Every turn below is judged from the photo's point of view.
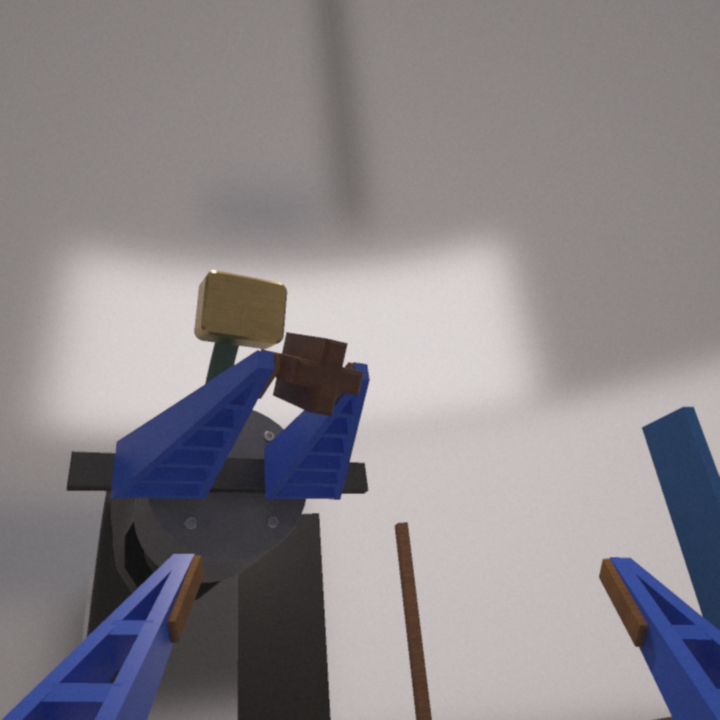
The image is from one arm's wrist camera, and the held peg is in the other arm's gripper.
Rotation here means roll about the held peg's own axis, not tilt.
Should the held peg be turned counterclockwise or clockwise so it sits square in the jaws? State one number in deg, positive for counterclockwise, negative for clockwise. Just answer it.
5
